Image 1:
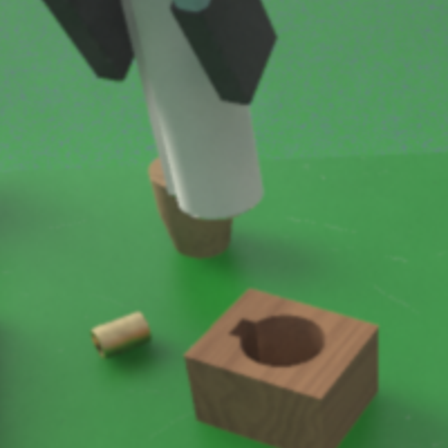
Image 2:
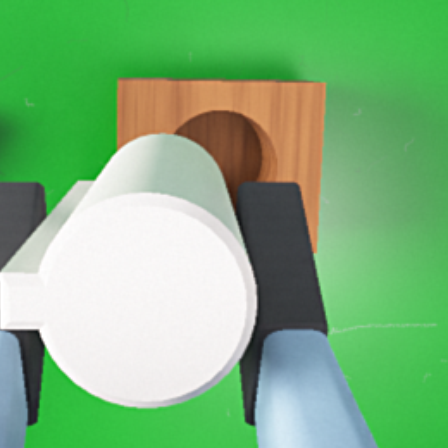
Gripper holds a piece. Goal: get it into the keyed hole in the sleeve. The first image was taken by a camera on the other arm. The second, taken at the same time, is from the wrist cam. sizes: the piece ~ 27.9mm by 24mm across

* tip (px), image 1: [222, 200]
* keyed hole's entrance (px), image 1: [283, 340]
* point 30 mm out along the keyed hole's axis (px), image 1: [274, 253]
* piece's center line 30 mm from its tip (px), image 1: [199, 88]
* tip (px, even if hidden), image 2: [162, 196]
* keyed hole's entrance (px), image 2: [219, 168]
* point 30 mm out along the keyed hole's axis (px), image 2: [236, 185]
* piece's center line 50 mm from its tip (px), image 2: [154, 248]
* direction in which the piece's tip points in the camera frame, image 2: [0.04, -0.20, 0.98]
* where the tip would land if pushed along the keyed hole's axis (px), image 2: [152, 169]
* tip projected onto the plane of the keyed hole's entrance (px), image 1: [239, 328]
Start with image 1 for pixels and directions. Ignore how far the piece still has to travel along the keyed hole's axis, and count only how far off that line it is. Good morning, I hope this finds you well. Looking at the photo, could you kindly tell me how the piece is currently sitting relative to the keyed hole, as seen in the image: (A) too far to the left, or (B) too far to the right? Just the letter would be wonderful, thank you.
A
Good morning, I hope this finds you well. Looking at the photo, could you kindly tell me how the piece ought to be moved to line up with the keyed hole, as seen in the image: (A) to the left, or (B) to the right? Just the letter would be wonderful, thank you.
B
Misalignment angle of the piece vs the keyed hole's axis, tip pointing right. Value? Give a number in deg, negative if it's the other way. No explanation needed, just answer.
4
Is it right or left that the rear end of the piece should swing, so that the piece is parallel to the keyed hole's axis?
right
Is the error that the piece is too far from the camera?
Yes
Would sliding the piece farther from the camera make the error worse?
Yes
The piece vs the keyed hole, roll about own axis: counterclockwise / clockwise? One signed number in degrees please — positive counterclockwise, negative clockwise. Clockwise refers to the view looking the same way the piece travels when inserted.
1
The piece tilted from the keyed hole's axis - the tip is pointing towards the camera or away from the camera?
towards
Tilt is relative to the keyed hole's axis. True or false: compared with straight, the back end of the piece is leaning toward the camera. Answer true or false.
false
